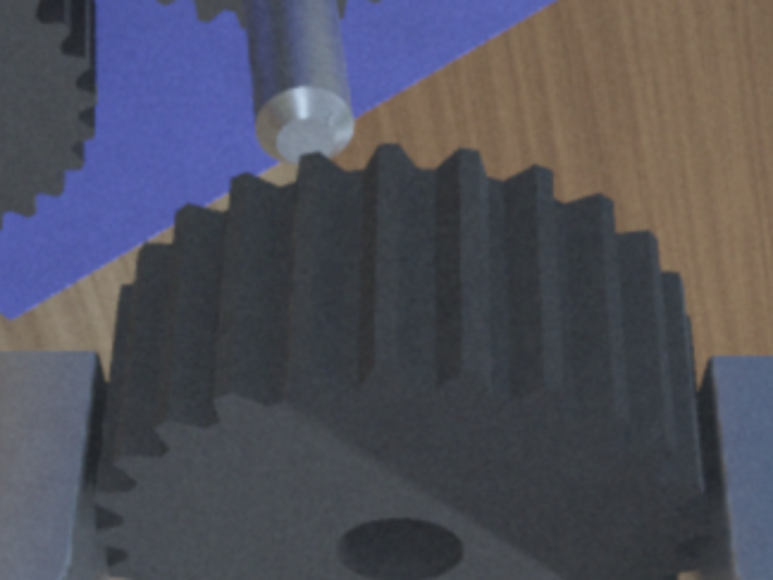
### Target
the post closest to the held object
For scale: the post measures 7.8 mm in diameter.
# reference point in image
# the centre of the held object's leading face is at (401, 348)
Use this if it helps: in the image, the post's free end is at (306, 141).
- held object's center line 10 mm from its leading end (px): (400, 473)
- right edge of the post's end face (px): (335, 137)
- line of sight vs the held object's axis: 53°
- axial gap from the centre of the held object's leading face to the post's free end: 25.1 mm
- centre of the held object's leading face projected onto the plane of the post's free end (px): (365, 102)
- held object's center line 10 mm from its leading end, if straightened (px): (419, 465)
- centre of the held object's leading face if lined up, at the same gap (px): (334, 386)
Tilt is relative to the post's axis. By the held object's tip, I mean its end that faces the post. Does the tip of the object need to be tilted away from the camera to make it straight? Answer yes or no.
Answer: yes
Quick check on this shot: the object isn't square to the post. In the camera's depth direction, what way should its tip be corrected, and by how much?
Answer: Away from the camera, 4°
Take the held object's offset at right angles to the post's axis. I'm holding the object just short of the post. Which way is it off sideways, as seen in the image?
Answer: Right.
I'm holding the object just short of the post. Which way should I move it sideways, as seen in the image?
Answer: Left.
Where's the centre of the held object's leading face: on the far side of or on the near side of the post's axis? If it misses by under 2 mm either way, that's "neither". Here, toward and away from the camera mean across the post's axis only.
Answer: near side
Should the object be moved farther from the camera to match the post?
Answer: Yes
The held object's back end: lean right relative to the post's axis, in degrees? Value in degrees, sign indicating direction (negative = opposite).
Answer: -7
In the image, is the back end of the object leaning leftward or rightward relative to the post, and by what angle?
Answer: Leftward, 7°
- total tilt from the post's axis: 8°
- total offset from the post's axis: 5.7 mm
